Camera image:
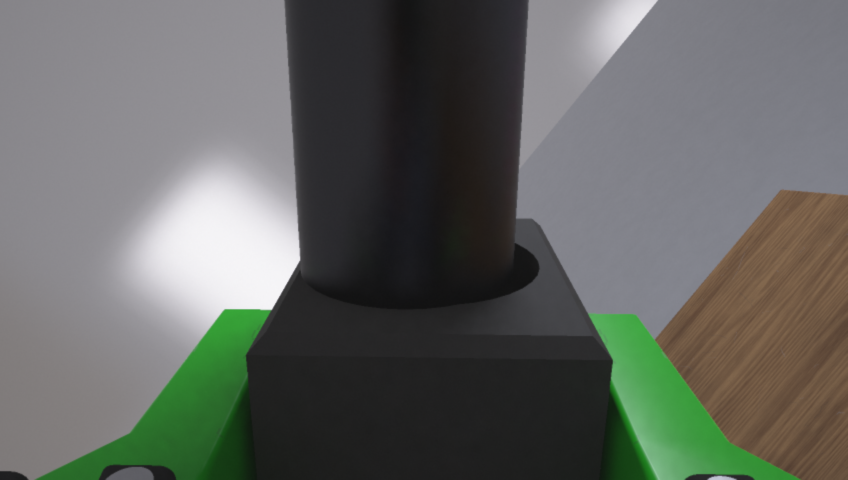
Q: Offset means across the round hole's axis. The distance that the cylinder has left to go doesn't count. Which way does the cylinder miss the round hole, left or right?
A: left
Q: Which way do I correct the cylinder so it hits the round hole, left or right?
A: right
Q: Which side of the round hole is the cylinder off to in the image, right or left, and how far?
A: Left, 3.4 mm
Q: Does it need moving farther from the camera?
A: Yes.
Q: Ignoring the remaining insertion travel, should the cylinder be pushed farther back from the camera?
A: Yes.
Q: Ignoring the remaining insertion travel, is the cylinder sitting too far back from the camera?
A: No.
